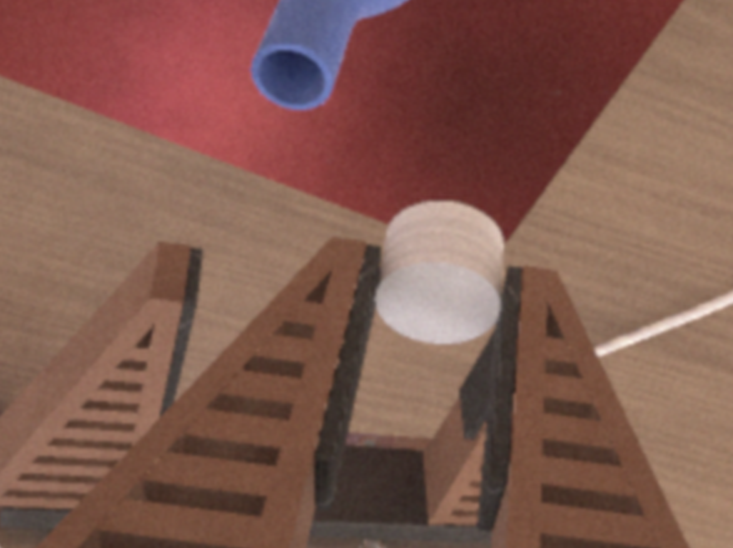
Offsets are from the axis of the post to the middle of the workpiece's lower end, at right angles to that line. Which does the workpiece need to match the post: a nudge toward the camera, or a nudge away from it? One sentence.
It needs a nudge toward the camera.

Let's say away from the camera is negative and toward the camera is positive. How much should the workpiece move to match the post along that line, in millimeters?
+3.3 mm

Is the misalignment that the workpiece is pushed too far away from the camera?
Yes

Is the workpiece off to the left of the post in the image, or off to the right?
It's off to the right.

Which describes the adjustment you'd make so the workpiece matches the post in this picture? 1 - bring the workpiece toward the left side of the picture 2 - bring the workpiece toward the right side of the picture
1

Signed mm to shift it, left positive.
26.4 mm
